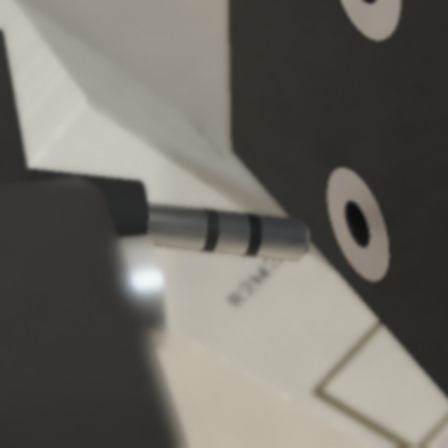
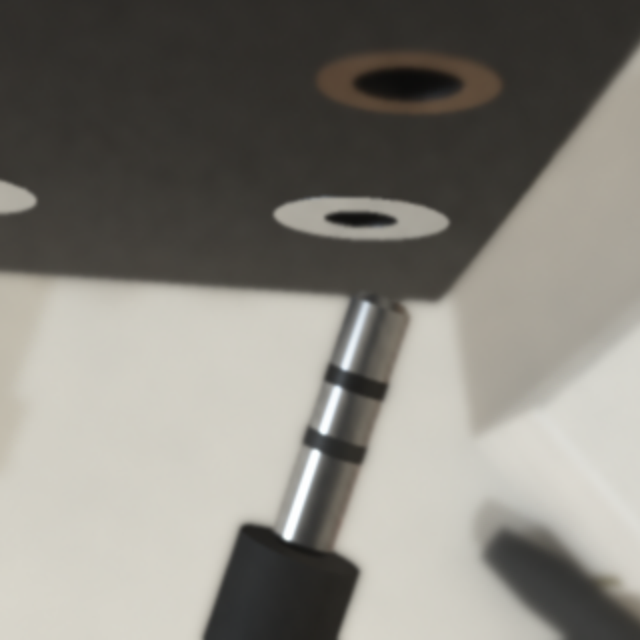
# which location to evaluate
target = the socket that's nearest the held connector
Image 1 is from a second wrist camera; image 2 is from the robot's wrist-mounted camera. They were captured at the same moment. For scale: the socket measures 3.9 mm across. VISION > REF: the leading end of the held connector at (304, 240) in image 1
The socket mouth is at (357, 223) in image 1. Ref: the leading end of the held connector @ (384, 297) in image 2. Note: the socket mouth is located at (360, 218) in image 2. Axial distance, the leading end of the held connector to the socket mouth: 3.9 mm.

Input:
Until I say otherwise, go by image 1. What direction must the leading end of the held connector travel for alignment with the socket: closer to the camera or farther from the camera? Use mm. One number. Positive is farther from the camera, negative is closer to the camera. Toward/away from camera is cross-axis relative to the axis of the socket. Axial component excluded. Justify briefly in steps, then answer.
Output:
Image 1: tip at (304, 240), socket at (357, 223)
Image 2: tip at (384, 297), socket at (360, 218)
Let g be the gap along the axis, d the offset away from image 1's camera, and s the offset downward in image 1
s ≈ 0.2 mm
In image 1 it looks 4.4 mm out along the axis: 0.91 g + 0.42 d = 4.4
In image 2 it looks 1.4 mm across the axis (right is positive): 0.6 d + 0.8 s = 1.4
Solving: g = 3.9 mm, d = 2.1 mm
Answer: -2.1

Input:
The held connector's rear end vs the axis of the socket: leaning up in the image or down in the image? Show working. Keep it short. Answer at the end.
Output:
Tip at (304, 240)
10 mm back along its center line: (184, 227)
If it were straight, that would be at (190, 271)
The difference has a component of 43.6 px up in the image
At about 12.82 px/mm, that's 43.6 / 12.82 = 3.4 mm
Its rear end leans asin(3.4 / 10) = 20° that way, so its tip points down in the image
Answer: Up
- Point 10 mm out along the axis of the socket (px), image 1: (242, 254)
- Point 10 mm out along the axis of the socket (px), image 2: (352, 408)
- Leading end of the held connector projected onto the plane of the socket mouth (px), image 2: (387, 227)
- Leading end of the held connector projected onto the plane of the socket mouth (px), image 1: (347, 229)
